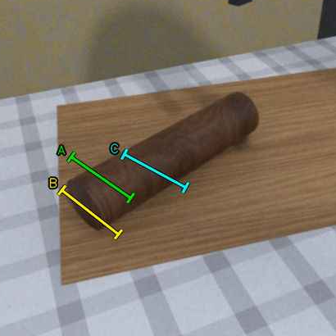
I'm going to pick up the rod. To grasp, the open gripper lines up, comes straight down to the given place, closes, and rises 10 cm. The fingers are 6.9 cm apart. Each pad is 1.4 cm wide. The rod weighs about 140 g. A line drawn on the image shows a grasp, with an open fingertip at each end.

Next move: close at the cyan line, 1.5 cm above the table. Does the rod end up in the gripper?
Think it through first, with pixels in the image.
Open fingertips: (124, 154) and (185, 187)
Way in: clear.
The fingers overlap it by 2.6 cm from their tips.
Width at the pads: 4.1 cm
Once gripped, the pads press on it head-on.
Weight: about 140 g
Center of mass: (173, 152), 2.2 cm horizontally from the middle of where it's gripped
The pads can hold that.
Answer: Yes
